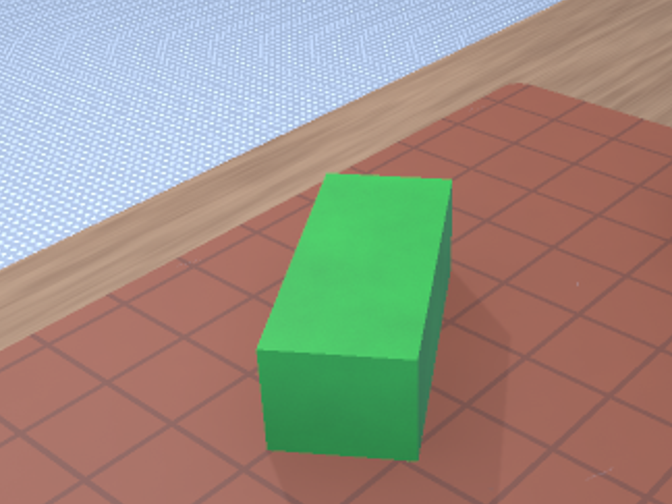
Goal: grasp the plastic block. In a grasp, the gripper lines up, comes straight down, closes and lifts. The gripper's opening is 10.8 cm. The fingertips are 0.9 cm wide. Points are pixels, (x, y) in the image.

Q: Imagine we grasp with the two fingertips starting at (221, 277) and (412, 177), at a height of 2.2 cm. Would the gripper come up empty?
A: Yes
